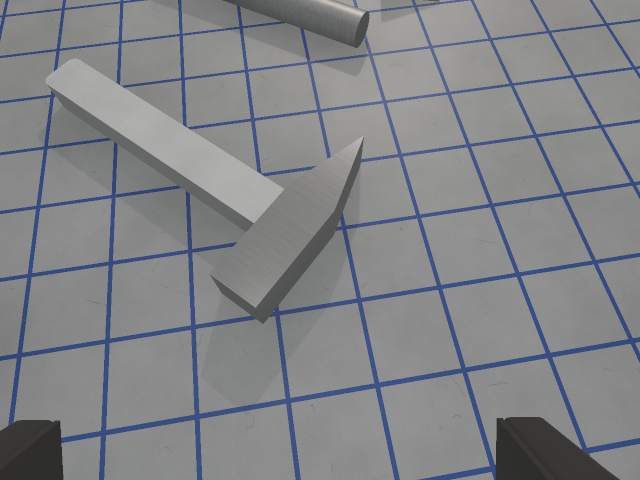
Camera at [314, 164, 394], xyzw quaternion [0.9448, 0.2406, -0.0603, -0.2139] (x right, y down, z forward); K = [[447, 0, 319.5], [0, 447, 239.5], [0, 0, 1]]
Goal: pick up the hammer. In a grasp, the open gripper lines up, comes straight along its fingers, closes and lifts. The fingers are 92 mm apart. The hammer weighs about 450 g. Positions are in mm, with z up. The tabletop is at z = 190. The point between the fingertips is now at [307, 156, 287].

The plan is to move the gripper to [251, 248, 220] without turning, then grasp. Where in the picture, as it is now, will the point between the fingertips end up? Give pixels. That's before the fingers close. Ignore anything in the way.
[289, 200]

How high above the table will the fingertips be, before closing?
30 mm

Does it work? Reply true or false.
false

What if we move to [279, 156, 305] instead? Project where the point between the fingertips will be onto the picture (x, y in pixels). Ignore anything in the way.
[141, 395]

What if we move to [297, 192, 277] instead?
[319, 319]

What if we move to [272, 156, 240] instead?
[198, 408]

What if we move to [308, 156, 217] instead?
[299, 467]
